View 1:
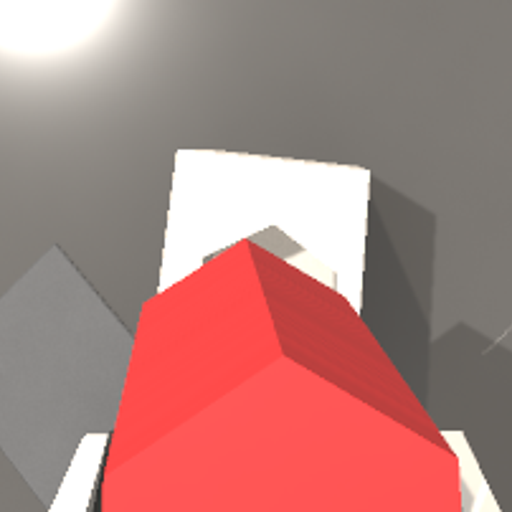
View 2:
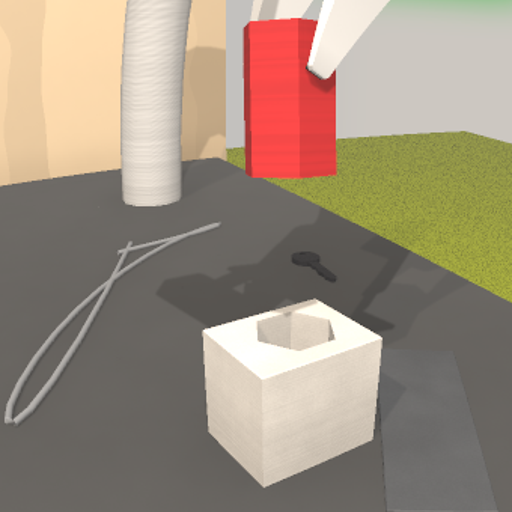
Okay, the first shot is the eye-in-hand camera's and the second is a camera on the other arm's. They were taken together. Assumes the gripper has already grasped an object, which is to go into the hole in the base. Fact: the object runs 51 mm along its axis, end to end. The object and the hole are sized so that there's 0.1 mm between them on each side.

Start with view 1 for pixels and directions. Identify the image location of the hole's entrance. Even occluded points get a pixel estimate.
[265, 308]
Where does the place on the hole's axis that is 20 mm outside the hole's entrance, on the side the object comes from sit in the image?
[259, 329]
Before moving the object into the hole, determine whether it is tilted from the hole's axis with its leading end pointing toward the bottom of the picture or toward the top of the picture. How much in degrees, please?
up, 4°
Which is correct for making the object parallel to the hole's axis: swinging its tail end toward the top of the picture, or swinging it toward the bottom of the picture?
up
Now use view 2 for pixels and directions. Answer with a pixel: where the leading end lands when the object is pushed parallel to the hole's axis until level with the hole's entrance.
[287, 332]
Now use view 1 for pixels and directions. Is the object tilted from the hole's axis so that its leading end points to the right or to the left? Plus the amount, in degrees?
left, 8°
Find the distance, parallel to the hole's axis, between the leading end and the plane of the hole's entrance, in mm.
60.1 mm
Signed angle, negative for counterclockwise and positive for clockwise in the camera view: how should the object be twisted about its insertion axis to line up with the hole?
7°
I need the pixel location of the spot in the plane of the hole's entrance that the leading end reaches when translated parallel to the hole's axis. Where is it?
[267, 290]
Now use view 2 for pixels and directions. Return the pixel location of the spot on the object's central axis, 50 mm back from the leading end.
[287, 28]
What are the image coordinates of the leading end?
[289, 174]
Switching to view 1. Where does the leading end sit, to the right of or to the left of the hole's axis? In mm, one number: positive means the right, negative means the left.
0.5
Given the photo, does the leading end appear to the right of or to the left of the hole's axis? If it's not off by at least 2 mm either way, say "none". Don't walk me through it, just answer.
none
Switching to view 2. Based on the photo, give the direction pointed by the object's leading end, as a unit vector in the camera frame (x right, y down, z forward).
[0.01, 0.97, 0.25]
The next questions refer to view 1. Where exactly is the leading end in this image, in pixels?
[245, 364]
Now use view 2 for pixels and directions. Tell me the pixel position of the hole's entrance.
[294, 330]
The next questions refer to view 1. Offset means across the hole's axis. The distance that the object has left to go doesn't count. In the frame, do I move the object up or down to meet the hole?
down
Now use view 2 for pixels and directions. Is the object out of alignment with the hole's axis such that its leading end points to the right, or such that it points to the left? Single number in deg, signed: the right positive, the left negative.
2
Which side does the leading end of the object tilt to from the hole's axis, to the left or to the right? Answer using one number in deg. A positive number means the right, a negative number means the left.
2
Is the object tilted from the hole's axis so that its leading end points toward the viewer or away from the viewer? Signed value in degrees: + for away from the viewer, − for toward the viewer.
-9
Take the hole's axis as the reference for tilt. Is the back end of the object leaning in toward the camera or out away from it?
away
